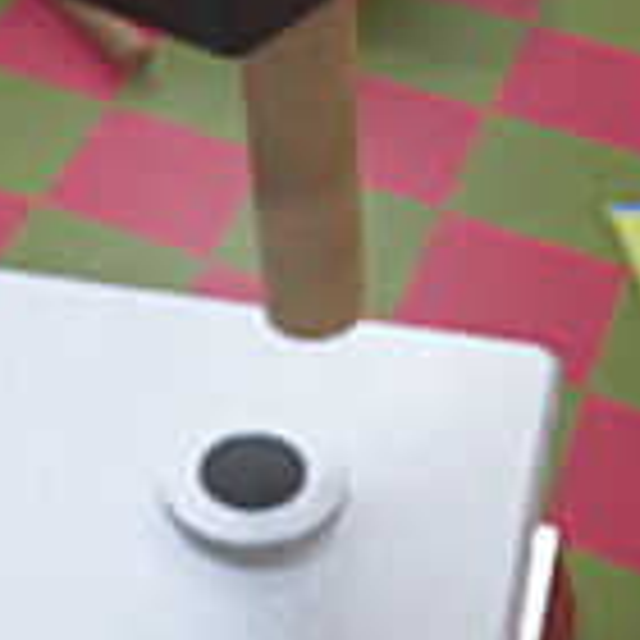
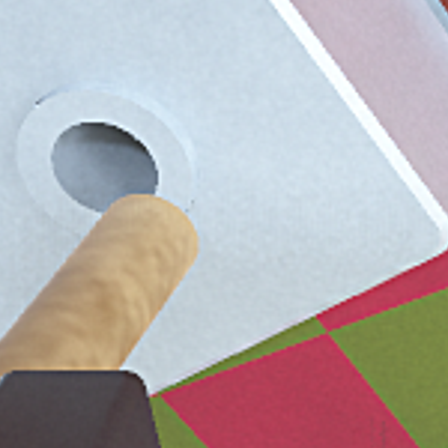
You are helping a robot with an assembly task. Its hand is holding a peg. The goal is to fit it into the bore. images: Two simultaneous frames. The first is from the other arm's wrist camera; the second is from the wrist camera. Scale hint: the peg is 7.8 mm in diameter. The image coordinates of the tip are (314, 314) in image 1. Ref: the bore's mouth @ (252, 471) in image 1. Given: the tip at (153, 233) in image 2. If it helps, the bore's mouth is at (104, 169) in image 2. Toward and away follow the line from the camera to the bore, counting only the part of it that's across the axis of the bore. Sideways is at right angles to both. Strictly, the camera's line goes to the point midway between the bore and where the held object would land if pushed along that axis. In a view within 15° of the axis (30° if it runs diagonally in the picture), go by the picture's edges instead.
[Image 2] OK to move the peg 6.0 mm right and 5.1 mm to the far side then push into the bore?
Not yet. That move goes the wrong way. Tilt the peg's back end 2.7° right, pivoting on its tip. Move the peg 6.0 mm left and 5.1 mm to the far side. Then push it straight in.
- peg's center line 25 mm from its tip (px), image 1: (296, 49)
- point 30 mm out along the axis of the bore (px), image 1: (239, 179)
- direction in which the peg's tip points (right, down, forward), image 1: [0.21, 0.71, 0.67]
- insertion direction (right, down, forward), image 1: [0.16, 0.73, 0.67]
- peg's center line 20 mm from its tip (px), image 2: (56, 360)
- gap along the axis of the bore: 11.8 mm
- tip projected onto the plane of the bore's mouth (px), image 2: (195, 167)
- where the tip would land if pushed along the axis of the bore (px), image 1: (314, 417)
